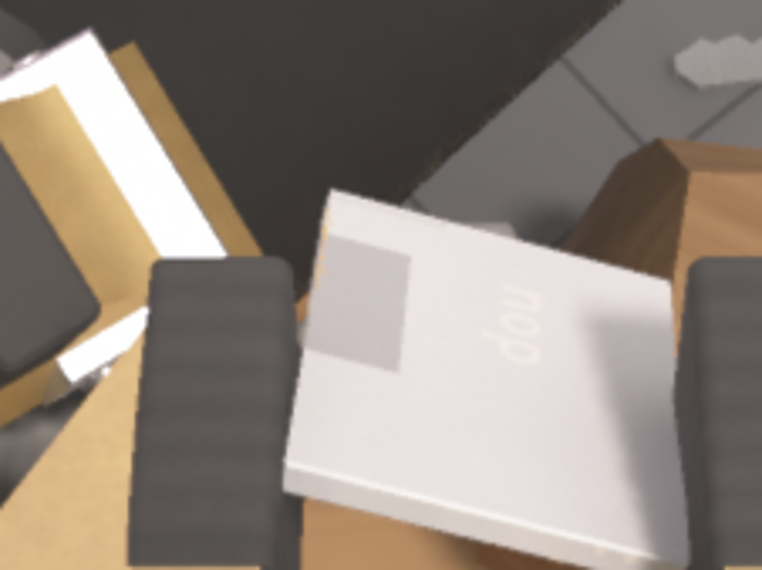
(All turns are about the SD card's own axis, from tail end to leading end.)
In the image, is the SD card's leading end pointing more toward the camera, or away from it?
away
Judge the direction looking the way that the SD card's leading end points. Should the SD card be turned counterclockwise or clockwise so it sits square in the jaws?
counterclockwise
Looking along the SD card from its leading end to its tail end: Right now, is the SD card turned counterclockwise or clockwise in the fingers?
counterclockwise
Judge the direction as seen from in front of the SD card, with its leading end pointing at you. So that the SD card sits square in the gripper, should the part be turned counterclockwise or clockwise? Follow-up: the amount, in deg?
clockwise, 16 degrees
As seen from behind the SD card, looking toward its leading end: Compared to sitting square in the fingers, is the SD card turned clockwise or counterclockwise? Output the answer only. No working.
clockwise
